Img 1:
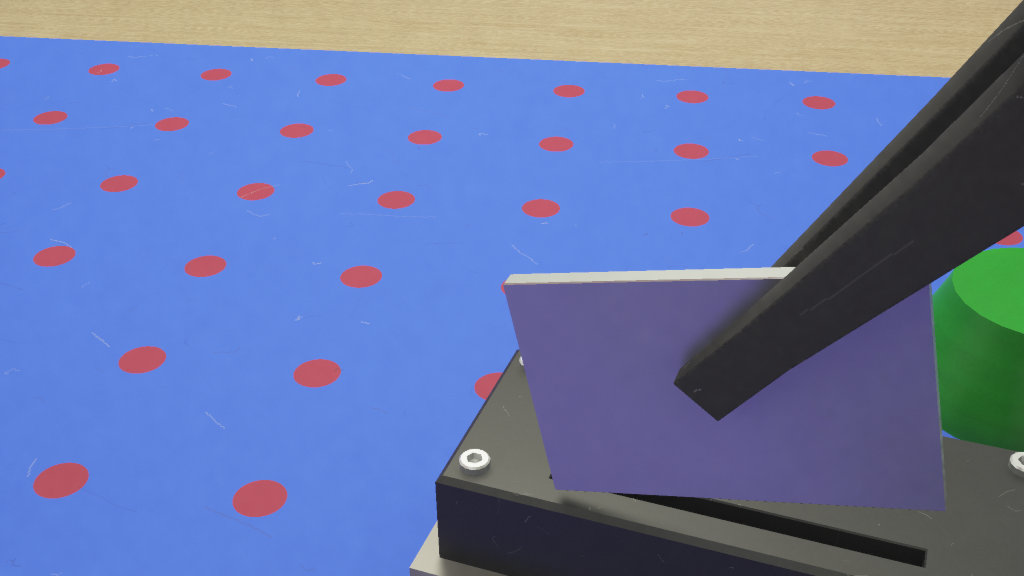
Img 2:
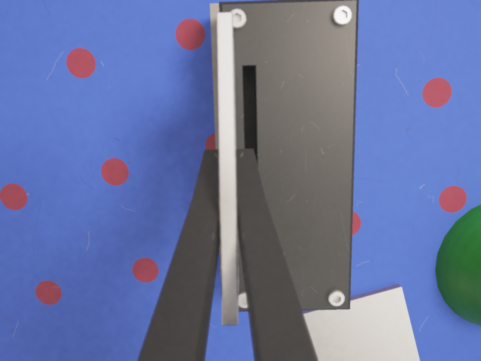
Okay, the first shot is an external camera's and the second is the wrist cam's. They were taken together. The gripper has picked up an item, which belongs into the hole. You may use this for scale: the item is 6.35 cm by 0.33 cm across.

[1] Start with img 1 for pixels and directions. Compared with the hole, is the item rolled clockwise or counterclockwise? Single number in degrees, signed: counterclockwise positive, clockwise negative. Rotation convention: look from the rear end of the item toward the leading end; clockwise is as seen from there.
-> -0.4

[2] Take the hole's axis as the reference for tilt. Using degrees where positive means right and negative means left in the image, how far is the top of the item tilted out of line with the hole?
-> -13.2°

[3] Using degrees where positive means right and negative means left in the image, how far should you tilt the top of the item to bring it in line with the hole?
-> 13.2°

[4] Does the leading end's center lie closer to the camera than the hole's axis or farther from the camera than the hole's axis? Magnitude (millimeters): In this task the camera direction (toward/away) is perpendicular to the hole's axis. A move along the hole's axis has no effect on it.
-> closer, 6.4 mm

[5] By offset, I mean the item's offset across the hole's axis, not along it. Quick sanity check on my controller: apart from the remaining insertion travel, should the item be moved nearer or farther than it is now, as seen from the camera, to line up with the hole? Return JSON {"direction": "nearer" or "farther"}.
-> {"direction": "farther"}

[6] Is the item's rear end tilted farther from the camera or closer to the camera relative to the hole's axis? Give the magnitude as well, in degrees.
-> farther, 2.6 degrees

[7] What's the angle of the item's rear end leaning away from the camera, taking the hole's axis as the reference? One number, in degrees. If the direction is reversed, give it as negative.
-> +2.6

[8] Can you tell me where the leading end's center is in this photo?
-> (739, 494)

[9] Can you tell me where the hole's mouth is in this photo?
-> (730, 512)

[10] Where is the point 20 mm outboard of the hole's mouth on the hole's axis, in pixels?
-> (742, 421)

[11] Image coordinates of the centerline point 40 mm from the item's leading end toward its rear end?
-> (702, 279)

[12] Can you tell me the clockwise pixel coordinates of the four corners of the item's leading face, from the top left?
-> (561, 478), (946, 498), (945, 512), (555, 490)

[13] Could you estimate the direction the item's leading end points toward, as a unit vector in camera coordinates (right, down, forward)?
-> [0.22, 0.87, 0.44]

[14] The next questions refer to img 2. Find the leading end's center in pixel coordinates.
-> (231, 177)

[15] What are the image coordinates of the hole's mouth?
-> (251, 166)

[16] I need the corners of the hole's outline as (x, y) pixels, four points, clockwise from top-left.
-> (242, 66), (255, 65), (259, 257), (247, 257)

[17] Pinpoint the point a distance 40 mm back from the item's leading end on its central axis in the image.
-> (227, 166)

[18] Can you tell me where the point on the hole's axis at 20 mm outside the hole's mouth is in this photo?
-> (252, 177)

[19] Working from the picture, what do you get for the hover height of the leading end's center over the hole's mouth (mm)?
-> 10.2 mm

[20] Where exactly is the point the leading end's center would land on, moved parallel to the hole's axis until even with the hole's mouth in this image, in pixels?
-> (232, 171)

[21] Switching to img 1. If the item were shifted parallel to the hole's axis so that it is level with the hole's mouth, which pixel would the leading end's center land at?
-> (733, 539)

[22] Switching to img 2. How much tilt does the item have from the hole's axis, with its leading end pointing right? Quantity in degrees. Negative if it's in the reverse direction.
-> -0.7
